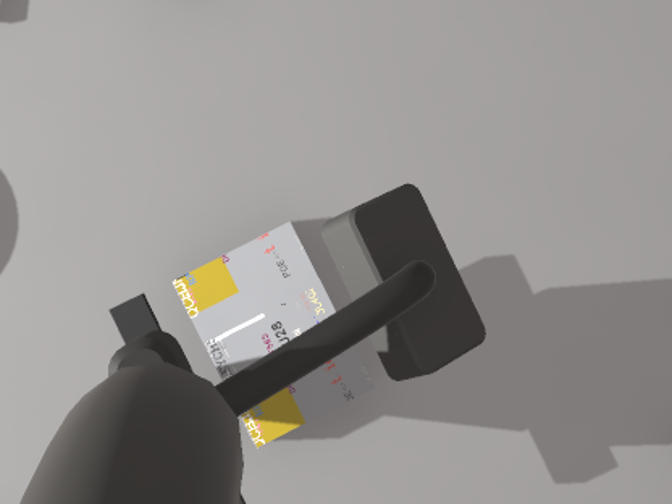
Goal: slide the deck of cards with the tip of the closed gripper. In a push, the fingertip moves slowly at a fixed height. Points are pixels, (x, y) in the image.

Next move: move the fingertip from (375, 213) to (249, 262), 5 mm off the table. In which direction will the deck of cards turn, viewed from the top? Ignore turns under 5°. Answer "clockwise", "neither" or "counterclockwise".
counterclockwise

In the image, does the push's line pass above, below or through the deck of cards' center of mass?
Above it

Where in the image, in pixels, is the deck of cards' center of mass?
(273, 332)

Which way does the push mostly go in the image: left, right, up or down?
left
